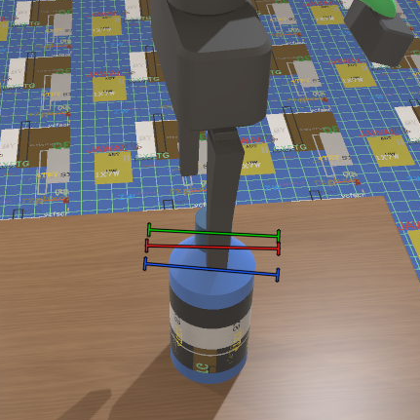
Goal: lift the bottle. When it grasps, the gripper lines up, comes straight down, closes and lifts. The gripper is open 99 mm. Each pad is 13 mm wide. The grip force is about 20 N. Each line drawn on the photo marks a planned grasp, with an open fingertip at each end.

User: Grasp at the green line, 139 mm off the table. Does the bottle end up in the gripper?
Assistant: Yes
